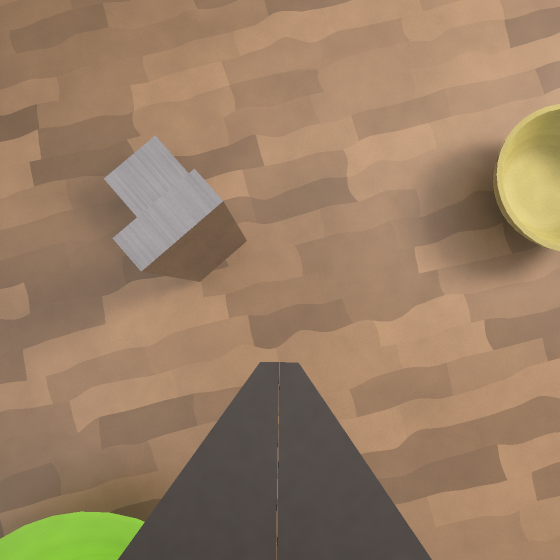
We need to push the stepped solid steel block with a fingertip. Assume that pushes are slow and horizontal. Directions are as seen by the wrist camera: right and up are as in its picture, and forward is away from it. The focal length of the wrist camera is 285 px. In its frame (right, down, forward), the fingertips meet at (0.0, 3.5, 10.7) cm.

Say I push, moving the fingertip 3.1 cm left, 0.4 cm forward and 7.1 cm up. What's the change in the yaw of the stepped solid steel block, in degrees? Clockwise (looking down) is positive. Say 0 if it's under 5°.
-19

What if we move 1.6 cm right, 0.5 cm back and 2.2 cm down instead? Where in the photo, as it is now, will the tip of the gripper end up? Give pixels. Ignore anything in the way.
(324, 439)

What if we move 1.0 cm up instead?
(279, 347)

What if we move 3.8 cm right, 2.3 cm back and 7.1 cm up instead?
(406, 159)

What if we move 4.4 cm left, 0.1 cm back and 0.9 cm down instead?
(161, 399)
